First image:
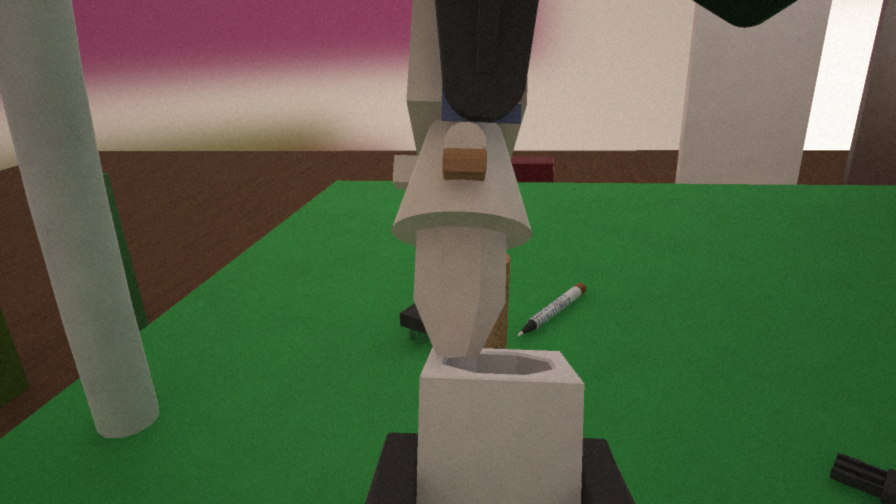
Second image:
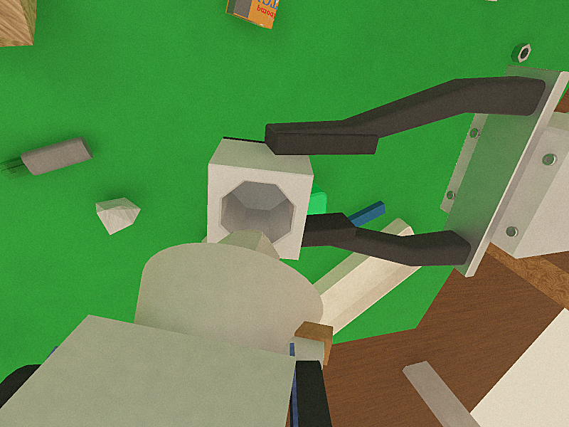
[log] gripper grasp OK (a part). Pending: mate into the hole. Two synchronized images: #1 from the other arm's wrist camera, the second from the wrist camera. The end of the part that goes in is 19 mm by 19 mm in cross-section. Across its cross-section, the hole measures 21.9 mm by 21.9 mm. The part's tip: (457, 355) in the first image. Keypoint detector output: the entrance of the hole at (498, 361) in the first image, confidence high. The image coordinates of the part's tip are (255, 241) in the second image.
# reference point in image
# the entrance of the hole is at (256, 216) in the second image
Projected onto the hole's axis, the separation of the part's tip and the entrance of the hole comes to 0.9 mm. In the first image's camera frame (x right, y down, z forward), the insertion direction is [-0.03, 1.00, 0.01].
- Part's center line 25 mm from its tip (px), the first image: (461, 238)
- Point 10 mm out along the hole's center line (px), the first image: (499, 313)
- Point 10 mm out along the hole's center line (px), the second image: (254, 233)
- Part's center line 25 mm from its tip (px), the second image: (230, 294)
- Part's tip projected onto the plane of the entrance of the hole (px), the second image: (255, 240)
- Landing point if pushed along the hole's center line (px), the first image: (457, 360)
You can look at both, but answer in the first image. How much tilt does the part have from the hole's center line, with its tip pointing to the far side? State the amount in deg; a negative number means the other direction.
-10
